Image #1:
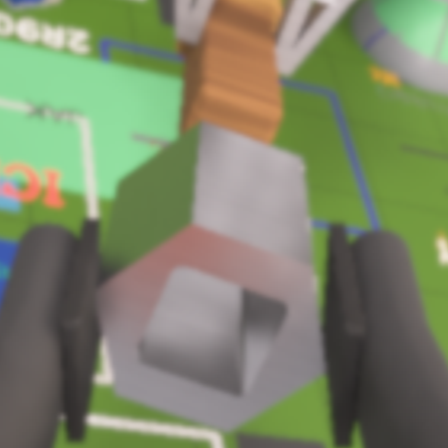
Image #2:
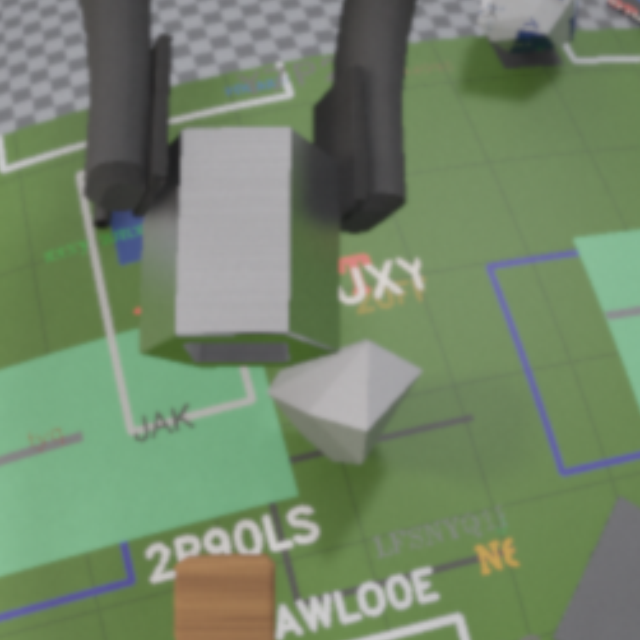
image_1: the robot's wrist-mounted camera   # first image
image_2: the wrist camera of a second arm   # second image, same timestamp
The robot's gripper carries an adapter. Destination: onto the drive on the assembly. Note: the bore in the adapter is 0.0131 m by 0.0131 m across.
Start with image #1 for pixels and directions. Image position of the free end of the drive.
(228,138)

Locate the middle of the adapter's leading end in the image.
(216,216)

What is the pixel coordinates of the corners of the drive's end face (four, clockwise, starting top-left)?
(206,94), (275,117), (249,180), (181,157)

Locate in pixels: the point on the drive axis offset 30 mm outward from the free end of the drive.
(227,235)

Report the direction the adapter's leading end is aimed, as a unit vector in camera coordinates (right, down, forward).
[0.07, -0.37, 0.93]

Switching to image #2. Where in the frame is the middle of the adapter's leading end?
(238,352)

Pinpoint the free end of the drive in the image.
(226,555)

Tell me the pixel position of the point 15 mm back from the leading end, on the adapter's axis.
(240,245)

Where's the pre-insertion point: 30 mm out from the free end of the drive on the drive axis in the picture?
(226,330)

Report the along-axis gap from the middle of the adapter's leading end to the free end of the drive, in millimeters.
26.8

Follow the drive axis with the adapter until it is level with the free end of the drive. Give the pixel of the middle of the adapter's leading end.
(239,555)

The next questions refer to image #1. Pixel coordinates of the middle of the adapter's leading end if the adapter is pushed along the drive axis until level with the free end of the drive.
(218,131)

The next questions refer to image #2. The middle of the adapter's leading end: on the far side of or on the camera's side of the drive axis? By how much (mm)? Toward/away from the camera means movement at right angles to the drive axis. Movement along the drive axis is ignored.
0.6 mm to the camera's side

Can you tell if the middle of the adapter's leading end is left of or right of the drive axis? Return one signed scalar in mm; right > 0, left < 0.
1.7
